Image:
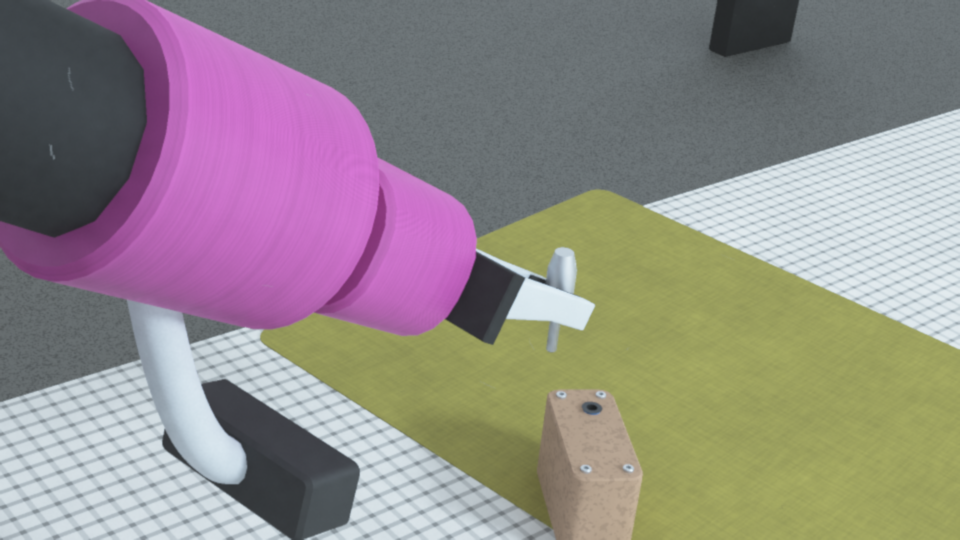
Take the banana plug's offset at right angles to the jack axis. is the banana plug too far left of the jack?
yes
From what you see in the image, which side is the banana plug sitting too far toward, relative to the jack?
The left
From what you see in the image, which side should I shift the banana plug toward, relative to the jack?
The right
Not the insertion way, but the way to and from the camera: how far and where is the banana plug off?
3.6 mm too close to the camera
